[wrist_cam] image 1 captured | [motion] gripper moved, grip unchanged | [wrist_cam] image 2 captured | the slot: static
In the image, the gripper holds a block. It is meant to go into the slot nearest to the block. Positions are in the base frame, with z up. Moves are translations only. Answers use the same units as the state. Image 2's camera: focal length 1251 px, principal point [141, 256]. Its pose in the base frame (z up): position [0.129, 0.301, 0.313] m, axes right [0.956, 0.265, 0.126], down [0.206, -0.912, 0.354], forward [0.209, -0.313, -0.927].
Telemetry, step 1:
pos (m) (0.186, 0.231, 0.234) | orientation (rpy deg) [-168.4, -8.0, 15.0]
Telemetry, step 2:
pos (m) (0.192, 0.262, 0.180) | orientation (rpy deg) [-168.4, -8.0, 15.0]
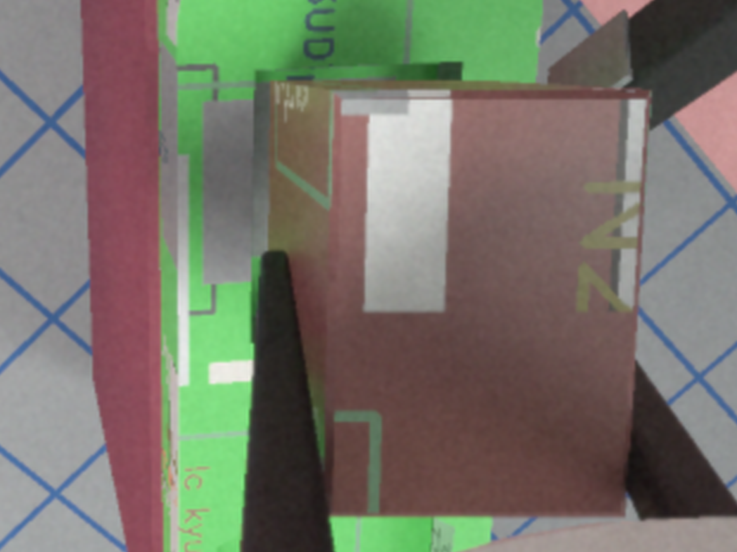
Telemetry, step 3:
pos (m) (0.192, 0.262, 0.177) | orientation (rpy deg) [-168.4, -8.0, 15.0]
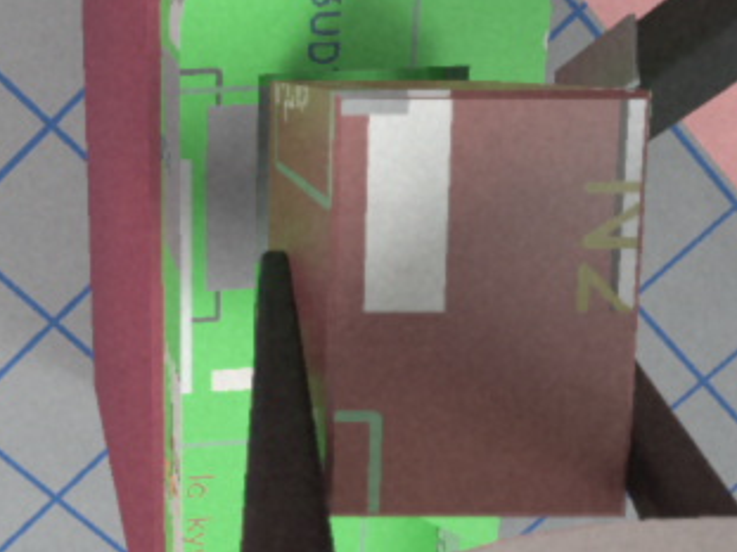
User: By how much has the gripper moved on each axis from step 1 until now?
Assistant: (0.006, 0.031, -0.057)
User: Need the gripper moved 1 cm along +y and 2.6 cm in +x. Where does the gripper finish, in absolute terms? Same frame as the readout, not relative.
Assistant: (0.218, 0.272, 0.177)
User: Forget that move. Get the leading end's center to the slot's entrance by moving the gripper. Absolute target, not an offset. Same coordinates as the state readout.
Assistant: (0.192, 0.262, 0.170)
